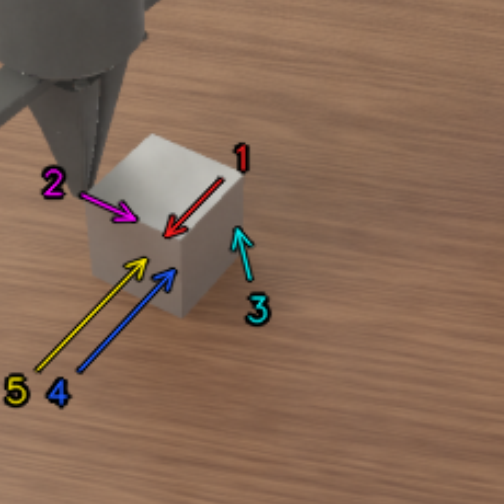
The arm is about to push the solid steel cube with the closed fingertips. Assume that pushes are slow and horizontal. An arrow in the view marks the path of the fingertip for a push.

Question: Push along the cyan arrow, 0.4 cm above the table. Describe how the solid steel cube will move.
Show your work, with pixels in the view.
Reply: The push goes from (250, 279) to (237, 230).
In the view, it goes mostly up.
The center of mass is at (166, 225). Projected to the push's height, it's at (168, 255).
The push's line passes right of the center of mass.
Pushing up, right of the center of mass, turns it counterclockwise.
Answer: It slides, and turns counterclockwise by about 30° (seen from above).
